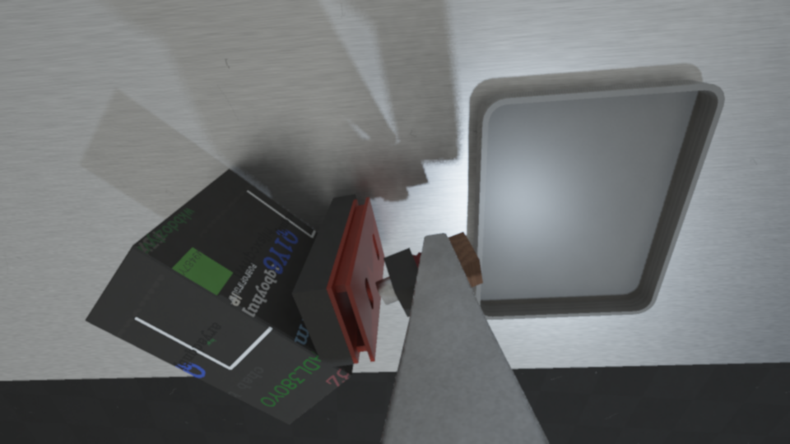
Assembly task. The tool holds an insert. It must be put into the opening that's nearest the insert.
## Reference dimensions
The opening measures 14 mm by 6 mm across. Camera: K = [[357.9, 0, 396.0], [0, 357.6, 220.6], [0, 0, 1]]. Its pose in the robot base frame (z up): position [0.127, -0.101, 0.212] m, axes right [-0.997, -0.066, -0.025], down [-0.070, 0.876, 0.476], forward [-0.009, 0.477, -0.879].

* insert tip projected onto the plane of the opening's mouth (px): [370, 295]
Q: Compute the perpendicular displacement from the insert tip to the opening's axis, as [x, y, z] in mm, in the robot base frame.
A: [0.4, -1.5, 0.8]
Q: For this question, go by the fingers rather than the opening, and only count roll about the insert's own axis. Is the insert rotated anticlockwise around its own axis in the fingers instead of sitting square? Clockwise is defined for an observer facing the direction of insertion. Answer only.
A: yes
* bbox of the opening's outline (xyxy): [365, 278, 373, 309]
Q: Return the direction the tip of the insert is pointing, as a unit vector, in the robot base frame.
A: [0.90, 0.39, 0.20]
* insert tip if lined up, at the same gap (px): [379, 292]
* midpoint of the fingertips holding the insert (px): [440, 265]
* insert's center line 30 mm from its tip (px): [450, 266]
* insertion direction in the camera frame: [-0.98, 0.16, 0.11]
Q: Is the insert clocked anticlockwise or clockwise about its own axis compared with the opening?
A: anticlockwise
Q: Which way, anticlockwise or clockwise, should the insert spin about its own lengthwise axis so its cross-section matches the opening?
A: clockwise
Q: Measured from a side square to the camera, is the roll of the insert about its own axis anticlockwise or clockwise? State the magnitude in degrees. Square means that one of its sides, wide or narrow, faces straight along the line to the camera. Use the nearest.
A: clockwise, 33.0 degrees
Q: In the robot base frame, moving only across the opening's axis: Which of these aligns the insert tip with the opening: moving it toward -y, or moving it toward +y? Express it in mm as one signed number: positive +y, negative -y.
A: -1.5
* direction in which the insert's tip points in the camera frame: [-0.93, 0.37, 0.00]
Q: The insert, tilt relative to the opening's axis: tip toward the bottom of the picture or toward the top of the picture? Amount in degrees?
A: down, 13.3 degrees
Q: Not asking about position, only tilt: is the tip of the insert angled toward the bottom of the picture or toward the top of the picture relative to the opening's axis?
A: down
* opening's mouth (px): [369, 293]
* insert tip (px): [380, 293]
